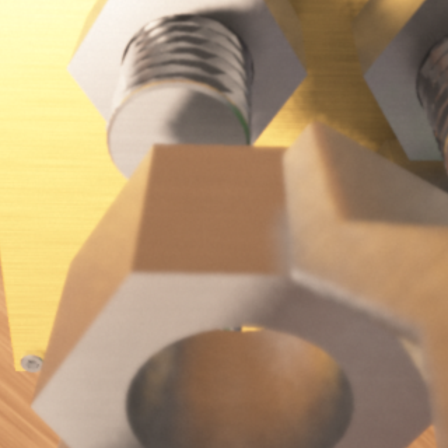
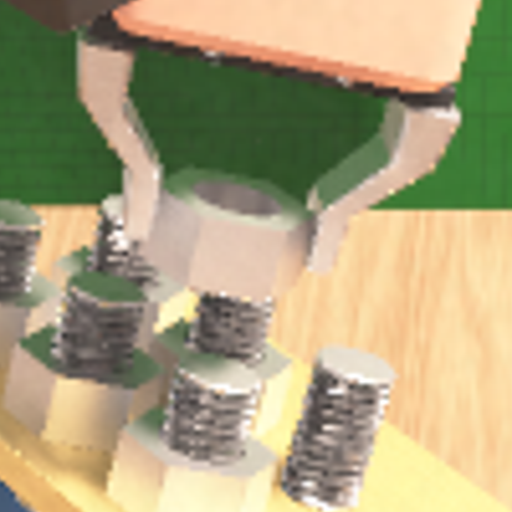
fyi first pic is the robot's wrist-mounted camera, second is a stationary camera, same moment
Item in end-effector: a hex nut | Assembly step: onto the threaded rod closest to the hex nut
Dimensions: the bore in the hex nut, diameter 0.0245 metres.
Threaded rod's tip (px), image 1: (178, 145)
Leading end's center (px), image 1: (241, 264)
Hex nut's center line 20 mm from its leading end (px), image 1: (240, 405)
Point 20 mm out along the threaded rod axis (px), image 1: (166, 237)
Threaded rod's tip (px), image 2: (220, 370)
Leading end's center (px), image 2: (218, 269)
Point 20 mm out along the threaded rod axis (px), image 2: (238, 302)
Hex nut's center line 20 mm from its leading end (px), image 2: (236, 199)
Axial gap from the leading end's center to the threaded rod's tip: 24.9 mm
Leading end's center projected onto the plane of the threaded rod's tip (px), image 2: (196, 354)
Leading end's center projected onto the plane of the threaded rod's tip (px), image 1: (242, 144)

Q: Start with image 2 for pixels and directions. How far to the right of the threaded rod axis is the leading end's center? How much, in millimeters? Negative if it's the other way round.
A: -7.2

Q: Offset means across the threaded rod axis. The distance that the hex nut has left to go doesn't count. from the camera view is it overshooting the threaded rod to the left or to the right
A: to the left

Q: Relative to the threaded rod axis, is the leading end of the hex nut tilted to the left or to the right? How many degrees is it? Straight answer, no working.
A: Right, 0.4°

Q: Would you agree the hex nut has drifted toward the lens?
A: No
